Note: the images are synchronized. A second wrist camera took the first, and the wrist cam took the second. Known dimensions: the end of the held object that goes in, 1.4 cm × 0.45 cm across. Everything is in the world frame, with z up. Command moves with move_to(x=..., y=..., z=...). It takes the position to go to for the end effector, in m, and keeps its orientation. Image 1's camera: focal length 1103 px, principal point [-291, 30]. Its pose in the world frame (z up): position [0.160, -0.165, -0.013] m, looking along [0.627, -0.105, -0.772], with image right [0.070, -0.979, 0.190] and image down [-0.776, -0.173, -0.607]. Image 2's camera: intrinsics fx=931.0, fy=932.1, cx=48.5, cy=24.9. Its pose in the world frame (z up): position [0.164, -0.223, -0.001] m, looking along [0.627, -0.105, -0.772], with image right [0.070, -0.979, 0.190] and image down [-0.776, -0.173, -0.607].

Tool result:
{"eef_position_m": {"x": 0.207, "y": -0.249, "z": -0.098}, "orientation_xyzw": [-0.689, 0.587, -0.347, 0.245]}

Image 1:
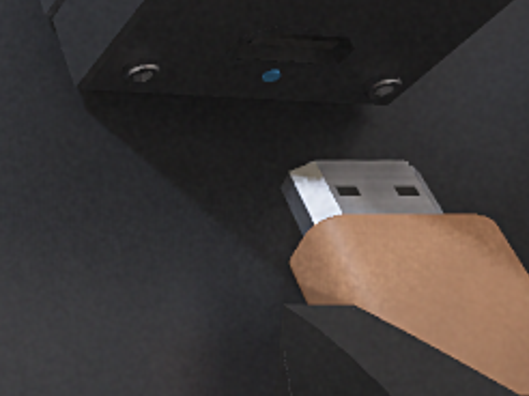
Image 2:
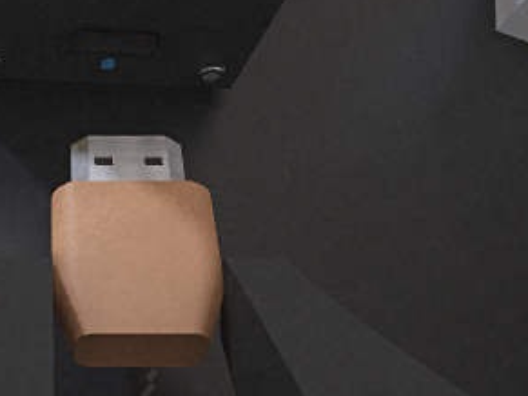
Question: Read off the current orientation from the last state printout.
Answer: [-0.689, 0.587, -0.347, 0.245]

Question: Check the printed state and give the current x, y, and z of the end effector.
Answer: {"x": 0.207, "y": -0.249, "z": -0.098}

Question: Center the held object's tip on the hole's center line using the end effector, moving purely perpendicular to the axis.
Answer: move_to(x=0.207, y=-0.250, z=-0.098)
